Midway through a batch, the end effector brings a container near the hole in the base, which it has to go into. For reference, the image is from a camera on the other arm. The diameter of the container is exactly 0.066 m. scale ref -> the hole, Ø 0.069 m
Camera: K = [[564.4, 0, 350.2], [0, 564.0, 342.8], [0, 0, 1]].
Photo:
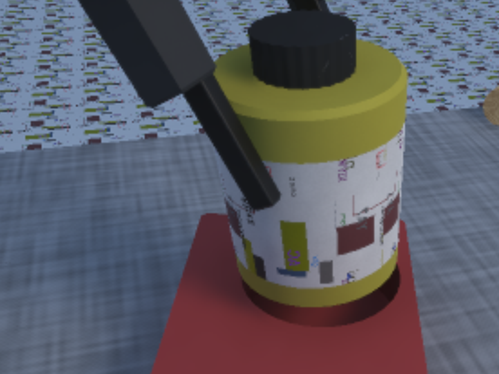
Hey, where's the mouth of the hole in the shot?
(321, 272)
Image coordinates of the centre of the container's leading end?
(317, 256)
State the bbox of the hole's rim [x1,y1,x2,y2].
[241, 228, 400, 326]
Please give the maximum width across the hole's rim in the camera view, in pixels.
159
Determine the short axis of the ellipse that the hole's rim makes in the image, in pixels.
98
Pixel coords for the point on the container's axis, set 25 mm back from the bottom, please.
(314, 204)
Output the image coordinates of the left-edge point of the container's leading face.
(243, 259)
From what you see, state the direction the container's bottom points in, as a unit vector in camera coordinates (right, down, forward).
[0.01, 0.69, 0.73]
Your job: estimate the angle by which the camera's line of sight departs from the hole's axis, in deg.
52
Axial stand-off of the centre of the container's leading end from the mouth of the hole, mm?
11 mm
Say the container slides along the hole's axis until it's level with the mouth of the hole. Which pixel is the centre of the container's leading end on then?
(317, 277)
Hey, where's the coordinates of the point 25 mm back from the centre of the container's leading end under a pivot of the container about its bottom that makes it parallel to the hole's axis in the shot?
(318, 203)
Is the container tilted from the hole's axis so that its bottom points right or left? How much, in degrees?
3 degrees right
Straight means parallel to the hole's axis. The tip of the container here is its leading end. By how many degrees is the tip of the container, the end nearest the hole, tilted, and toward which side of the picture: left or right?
3° to the right
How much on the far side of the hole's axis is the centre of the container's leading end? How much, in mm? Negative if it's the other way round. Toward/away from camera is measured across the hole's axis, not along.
-3
